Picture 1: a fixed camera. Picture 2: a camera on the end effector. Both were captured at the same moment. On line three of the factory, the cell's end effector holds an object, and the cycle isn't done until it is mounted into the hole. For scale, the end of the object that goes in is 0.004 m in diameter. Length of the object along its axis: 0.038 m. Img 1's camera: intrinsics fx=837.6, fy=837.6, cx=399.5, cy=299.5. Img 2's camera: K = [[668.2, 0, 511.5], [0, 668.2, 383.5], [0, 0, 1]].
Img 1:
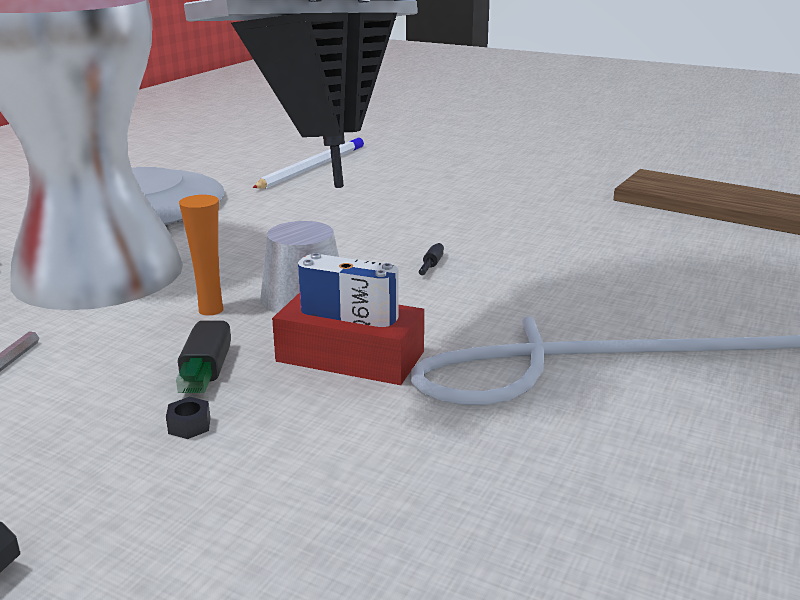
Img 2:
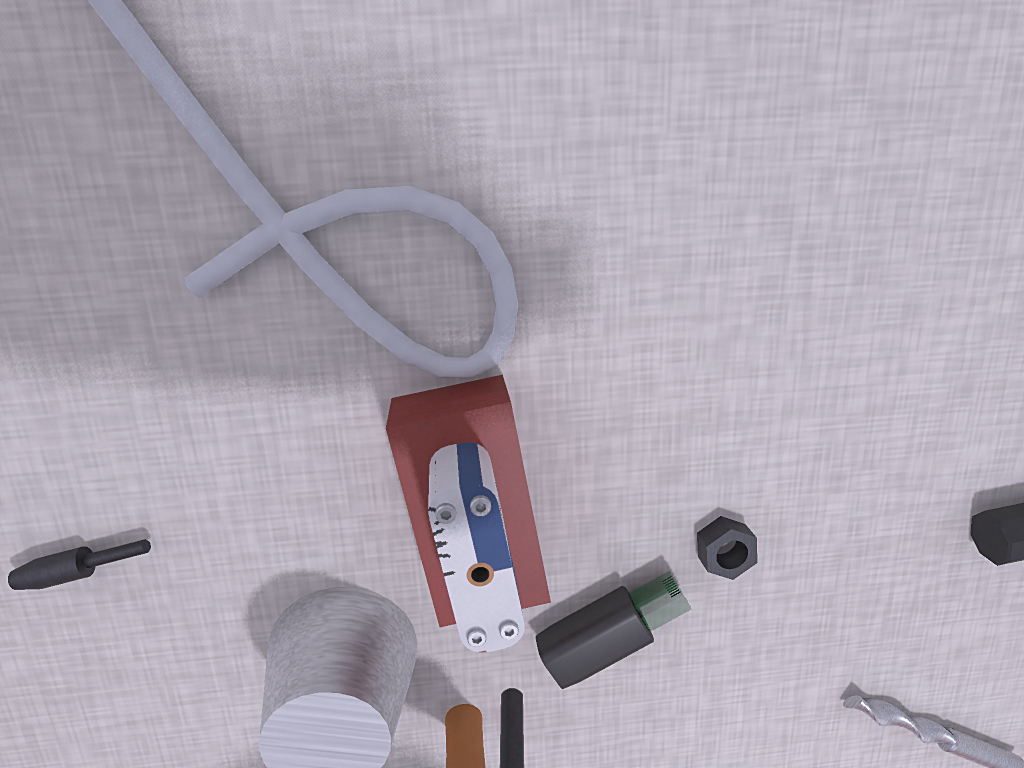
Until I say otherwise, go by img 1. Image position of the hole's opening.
[346, 265]
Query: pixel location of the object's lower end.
[339, 187]
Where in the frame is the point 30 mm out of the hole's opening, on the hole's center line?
[343, 201]
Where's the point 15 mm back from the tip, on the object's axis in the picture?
[335, 151]
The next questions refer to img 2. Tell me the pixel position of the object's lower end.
[511, 693]
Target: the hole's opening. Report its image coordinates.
[480, 574]
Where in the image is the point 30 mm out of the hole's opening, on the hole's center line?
[489, 666]
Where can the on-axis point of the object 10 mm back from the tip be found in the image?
[511, 745]
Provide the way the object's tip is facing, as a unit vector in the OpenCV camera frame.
[0.00, -0.47, 0.88]
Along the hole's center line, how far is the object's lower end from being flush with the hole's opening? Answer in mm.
37.3 mm
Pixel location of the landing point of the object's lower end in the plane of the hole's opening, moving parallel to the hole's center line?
[495, 572]
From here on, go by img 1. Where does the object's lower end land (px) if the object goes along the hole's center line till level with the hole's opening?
[342, 268]
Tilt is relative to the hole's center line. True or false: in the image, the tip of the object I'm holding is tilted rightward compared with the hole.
True
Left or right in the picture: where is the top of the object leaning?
Left
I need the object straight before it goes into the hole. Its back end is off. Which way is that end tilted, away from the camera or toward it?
Away from the camera.
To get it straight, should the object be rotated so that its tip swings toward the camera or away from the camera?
Away from the camera
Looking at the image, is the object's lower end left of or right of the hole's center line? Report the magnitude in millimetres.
1.8 mm left
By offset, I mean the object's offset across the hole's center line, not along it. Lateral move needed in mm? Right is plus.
1.8 mm
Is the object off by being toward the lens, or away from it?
Toward the lens, 3.0 mm.
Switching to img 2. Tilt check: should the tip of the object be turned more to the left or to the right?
left
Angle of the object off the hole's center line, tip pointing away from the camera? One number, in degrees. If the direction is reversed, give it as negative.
-9
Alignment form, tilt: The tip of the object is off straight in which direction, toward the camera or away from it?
The tip is off straight by 9° toward the camera.
